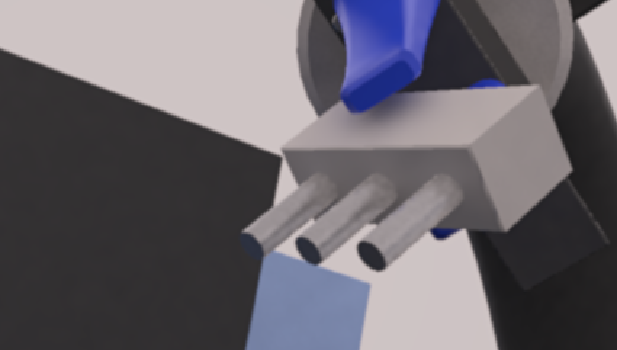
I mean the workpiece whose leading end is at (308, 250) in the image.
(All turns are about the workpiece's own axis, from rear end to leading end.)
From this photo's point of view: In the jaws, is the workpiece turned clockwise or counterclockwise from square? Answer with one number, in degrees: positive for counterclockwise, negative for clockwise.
-16
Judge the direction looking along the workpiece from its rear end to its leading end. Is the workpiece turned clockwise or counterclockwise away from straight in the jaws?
counterclockwise
